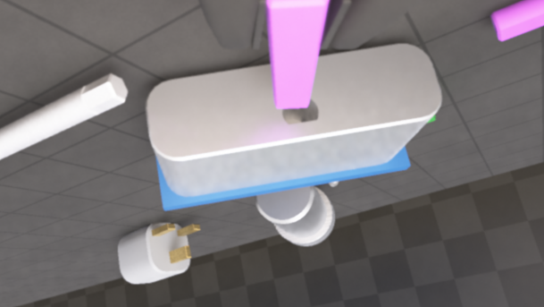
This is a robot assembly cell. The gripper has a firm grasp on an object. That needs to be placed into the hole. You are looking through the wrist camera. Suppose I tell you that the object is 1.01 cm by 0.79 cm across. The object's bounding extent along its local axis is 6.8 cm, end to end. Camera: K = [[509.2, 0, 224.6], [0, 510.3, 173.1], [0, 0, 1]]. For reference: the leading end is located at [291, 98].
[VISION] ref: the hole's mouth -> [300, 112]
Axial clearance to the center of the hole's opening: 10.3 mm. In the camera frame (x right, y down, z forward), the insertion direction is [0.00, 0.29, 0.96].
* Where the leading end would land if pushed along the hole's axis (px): [287, 113]
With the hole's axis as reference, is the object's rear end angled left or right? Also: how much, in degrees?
Left, 2.9°
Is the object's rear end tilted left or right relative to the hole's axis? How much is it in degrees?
Left, 2.9°
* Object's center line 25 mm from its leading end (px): [292, 72]
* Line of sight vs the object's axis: 14.3°
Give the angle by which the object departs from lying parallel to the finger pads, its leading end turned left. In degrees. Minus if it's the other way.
-6.7
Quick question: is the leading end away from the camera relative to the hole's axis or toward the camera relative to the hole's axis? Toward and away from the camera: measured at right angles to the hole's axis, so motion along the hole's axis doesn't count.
Toward
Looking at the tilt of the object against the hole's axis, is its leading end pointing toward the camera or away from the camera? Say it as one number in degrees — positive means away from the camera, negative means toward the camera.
12.6
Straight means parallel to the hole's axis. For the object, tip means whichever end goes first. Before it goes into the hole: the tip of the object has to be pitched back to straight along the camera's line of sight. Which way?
Toward the lens
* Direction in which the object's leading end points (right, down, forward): [0.12, 0.10, 0.99]
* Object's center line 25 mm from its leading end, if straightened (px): [304, 52]
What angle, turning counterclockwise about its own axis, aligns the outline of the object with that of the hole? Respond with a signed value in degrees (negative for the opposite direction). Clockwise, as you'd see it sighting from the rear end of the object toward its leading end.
10.0
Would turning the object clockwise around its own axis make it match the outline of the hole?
No
